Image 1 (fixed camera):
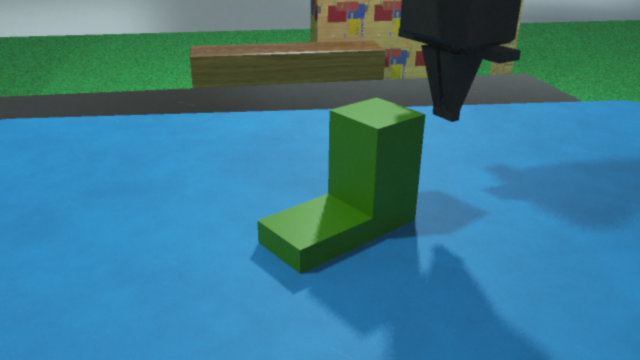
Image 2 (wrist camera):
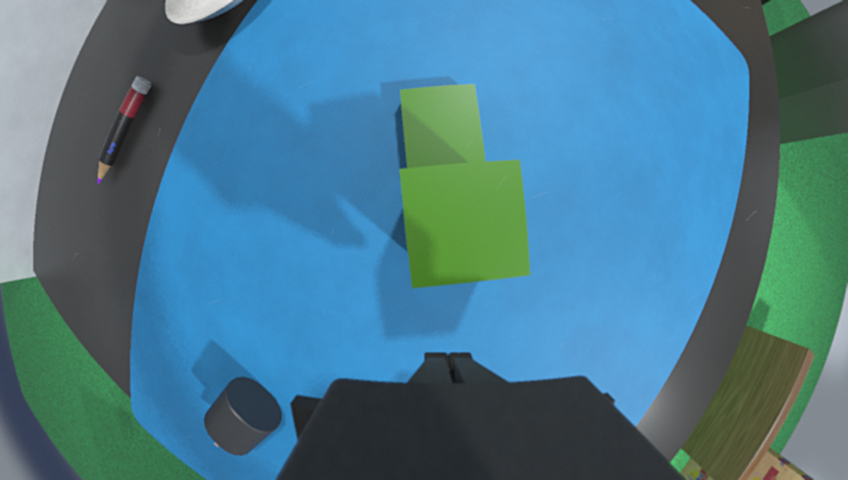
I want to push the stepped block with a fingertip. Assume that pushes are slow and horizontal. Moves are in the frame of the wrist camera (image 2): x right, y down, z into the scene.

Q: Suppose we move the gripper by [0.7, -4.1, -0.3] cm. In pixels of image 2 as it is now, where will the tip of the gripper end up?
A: [466, 259]

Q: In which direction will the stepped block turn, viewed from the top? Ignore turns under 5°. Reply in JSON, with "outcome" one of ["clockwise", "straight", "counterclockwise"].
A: {"outcome": "straight"}

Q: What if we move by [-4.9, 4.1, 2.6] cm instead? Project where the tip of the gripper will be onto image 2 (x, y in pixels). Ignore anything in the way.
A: [350, 407]

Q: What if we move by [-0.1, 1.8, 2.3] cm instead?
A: [440, 374]
